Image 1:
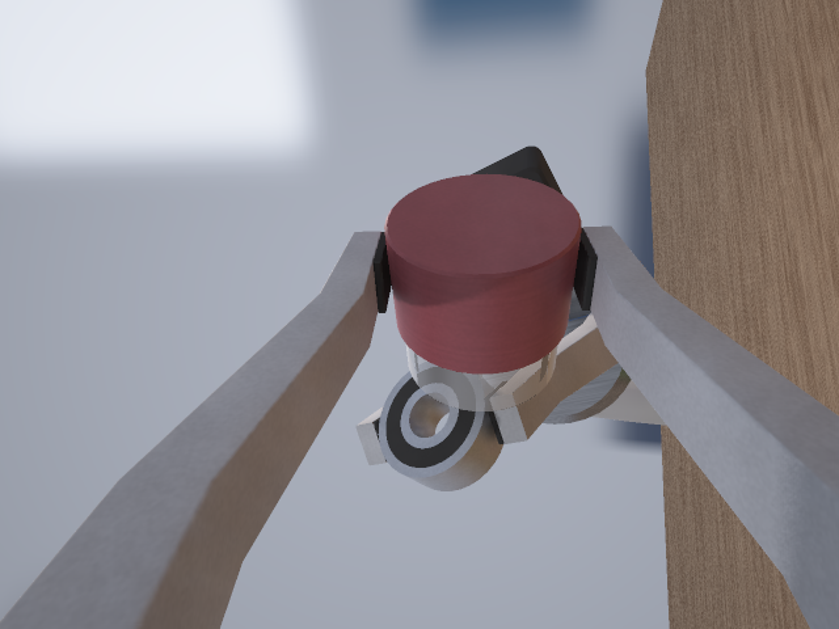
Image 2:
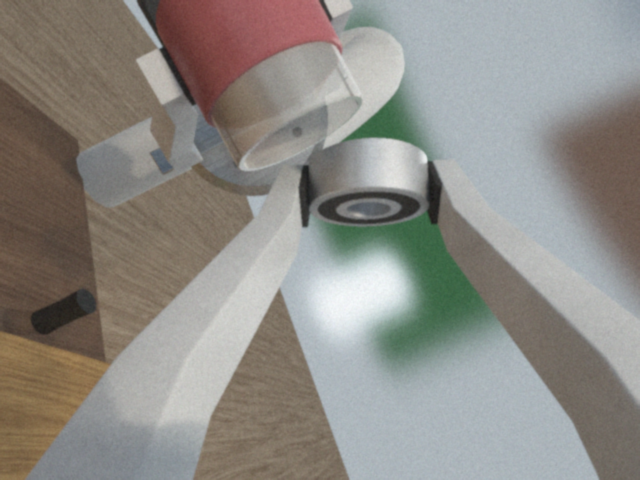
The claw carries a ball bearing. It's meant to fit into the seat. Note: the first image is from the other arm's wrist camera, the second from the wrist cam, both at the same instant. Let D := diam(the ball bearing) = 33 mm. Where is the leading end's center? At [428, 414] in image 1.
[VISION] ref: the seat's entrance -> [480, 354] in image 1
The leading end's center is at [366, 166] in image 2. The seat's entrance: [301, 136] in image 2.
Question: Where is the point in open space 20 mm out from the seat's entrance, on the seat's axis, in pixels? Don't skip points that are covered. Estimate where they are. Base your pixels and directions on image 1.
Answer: [480, 405]
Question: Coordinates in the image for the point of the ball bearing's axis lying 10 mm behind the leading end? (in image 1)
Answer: [448, 428]
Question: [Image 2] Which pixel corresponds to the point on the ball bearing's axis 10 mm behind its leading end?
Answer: [367, 199]
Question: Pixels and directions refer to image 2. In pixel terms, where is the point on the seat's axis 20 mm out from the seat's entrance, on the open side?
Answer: [337, 203]
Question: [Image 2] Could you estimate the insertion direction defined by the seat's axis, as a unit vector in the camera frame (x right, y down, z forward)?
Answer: [-0.47, -0.88, -0.01]
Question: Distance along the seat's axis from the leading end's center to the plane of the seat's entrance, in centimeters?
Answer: 1.43 cm
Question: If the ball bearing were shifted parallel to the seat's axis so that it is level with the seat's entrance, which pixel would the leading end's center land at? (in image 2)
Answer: [343, 122]
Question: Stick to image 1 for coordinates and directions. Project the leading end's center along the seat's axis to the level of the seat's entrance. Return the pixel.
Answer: [425, 377]
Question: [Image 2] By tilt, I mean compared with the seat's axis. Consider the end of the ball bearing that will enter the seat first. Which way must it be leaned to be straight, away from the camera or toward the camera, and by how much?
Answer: Toward the camera, 20°
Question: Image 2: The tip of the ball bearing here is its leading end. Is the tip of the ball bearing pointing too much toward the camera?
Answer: No
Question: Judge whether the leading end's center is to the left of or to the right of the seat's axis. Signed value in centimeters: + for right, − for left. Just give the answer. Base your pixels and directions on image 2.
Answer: 1.17
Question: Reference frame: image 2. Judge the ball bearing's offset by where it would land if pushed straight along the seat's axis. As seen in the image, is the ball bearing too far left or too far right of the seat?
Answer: Too far right
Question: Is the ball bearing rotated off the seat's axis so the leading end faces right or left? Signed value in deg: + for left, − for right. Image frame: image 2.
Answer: -25
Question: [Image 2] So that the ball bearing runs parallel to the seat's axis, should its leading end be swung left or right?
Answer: Left
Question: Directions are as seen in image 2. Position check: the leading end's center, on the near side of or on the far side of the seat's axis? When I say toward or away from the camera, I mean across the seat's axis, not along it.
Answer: Far side
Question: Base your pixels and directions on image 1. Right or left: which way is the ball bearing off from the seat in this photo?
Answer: It's off to the left.
